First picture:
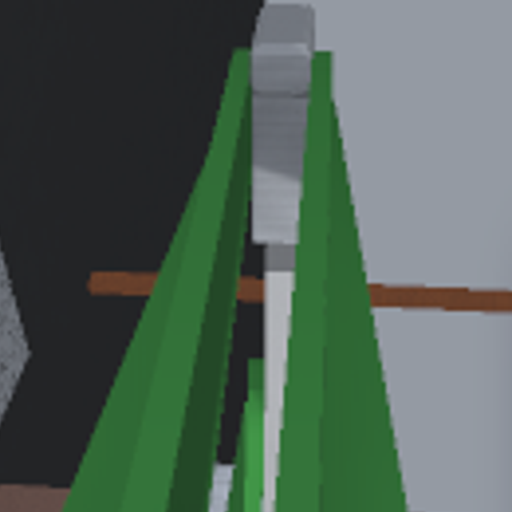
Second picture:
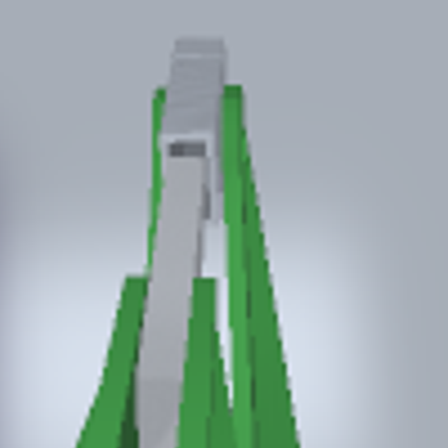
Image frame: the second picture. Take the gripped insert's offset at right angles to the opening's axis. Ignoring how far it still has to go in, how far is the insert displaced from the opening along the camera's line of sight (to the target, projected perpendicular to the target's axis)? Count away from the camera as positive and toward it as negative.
-2 mm
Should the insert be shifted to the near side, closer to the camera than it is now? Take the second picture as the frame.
No
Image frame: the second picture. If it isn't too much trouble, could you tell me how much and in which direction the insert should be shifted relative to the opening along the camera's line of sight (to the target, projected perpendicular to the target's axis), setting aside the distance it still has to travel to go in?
2 mm away from the camera
